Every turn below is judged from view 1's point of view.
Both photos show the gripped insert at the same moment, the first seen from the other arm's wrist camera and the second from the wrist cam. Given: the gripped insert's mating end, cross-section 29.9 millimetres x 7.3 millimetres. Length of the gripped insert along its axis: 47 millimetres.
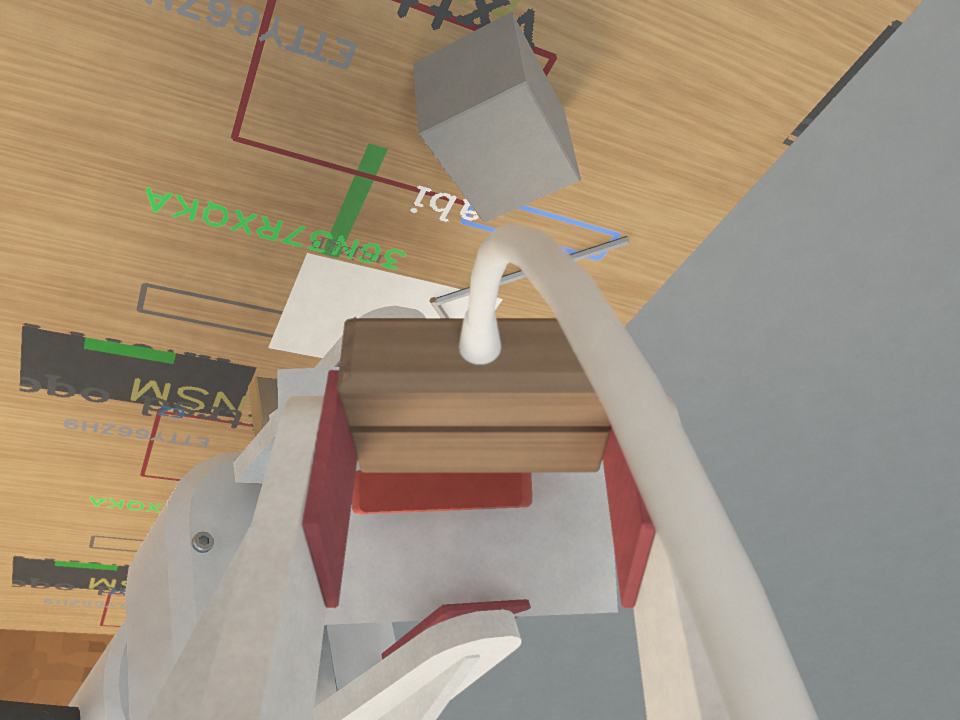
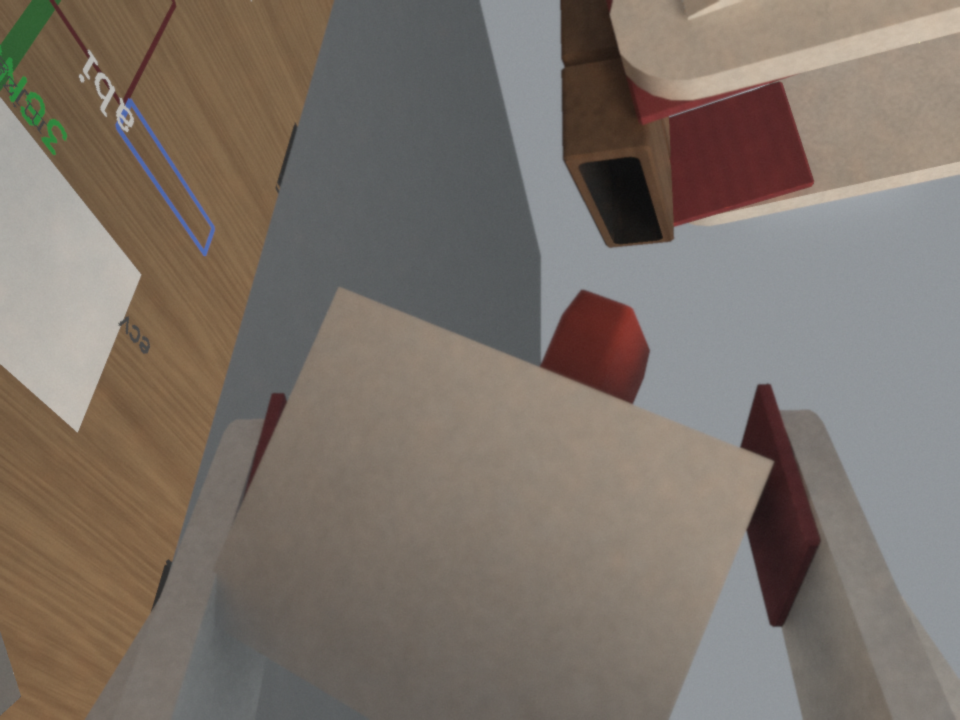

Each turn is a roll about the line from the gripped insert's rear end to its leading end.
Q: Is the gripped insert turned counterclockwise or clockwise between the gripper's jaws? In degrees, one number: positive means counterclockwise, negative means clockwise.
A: -14
